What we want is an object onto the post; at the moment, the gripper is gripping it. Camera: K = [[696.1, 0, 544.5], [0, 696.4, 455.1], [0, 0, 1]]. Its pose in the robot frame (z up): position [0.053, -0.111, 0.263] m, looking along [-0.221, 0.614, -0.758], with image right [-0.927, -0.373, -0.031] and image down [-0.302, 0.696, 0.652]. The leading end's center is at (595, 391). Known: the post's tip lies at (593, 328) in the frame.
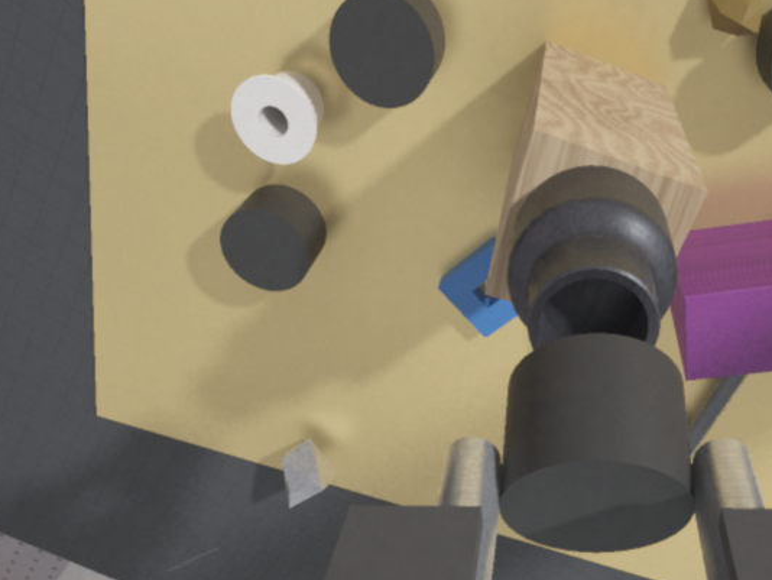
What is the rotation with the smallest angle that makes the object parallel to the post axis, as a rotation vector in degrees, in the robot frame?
[16, 6, 0]
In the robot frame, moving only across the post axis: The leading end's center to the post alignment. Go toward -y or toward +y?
-y
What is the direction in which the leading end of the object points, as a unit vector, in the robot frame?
[0.11, -0.27, -0.96]
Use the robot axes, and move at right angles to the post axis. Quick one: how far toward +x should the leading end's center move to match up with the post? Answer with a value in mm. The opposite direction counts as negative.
0.3
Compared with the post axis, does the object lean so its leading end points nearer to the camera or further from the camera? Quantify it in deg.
16.9° nearer
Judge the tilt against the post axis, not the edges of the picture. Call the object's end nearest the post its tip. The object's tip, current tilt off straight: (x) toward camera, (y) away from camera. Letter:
x
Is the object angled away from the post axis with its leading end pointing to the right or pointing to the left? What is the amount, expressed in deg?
1.4° right
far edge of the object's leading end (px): (597, 440)
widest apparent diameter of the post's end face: 128 px
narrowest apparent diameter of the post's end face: 112 px
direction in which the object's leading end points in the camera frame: [0.03, -0.84, 0.54]
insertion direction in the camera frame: [0.03, -0.65, 0.76]
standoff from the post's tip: 21.1 mm
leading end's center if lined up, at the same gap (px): (596, 386)
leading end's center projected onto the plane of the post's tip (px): (592, 333)
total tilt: 16.9°
